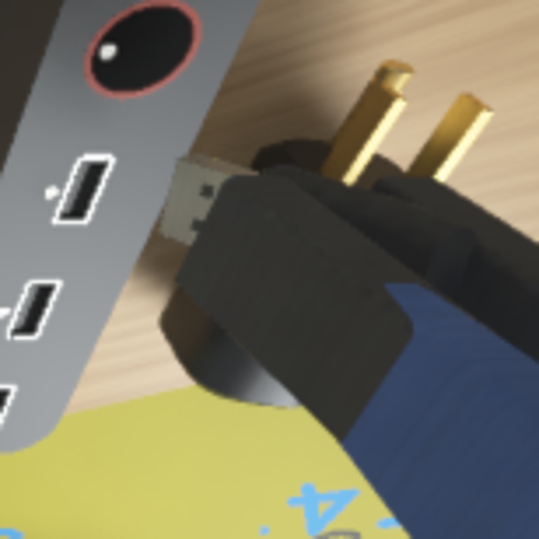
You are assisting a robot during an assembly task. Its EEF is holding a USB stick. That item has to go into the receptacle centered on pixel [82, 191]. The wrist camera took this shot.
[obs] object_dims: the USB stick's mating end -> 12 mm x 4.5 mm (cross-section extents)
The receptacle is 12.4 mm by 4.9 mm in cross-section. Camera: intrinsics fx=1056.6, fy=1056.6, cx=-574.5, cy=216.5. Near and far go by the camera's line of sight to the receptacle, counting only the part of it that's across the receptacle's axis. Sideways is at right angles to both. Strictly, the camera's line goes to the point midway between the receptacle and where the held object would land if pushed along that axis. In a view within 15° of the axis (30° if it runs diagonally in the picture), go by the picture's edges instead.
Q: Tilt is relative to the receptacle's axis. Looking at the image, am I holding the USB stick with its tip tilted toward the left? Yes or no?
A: Yes
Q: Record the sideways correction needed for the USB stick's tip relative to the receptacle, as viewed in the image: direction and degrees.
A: Right, 20°
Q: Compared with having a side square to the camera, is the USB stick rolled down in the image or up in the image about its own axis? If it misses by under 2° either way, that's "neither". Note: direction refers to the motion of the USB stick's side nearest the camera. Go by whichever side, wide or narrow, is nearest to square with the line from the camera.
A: Down
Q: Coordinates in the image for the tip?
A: (178, 193)
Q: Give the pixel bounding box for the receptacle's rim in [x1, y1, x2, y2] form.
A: [54, 158, 112, 222]
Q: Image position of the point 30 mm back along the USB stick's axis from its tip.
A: (401, 275)
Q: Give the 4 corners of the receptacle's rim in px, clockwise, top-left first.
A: (81, 158), (112, 158), (84, 222), (54, 222)
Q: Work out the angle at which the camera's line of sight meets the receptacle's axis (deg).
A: 45°
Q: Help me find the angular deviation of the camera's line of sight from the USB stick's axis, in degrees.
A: 55°
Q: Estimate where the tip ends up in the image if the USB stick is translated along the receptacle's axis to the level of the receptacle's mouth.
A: (132, 150)
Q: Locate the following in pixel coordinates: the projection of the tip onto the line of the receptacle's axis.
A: (124, 235)
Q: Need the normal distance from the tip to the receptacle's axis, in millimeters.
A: 9 mm
